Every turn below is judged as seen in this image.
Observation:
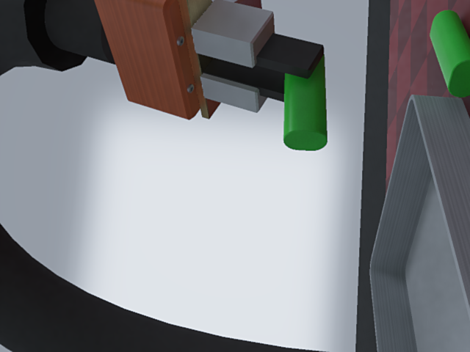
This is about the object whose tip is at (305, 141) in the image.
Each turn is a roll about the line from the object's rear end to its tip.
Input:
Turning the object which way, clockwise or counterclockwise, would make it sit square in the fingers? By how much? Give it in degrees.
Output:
counterclockwise, 6°
